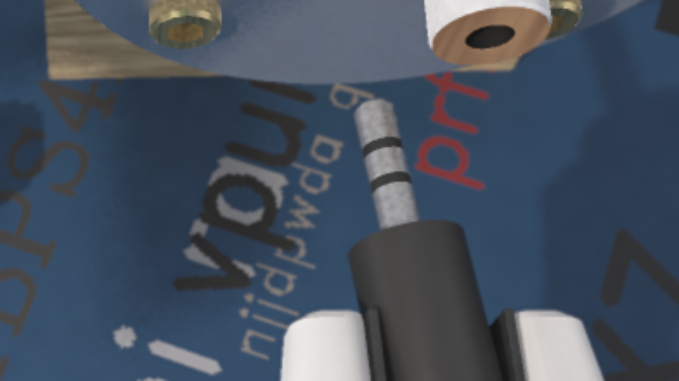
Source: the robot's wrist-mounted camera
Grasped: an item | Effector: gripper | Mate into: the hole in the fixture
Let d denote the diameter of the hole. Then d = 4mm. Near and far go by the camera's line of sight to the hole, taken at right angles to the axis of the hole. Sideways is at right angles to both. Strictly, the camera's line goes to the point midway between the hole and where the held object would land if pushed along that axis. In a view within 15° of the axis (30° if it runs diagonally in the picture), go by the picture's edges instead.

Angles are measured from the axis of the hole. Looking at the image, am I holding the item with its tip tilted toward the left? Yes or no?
Yes

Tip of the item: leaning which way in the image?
Left

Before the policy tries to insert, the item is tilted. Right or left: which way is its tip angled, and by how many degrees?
Left, 7 degrees

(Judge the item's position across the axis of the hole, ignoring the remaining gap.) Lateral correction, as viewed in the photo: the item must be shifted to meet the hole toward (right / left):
Right

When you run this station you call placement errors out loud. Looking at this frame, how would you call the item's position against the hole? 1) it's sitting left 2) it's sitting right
1

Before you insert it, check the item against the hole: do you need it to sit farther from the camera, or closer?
Closer

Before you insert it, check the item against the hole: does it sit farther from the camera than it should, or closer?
Farther

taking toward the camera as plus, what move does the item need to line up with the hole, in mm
+6.7 mm
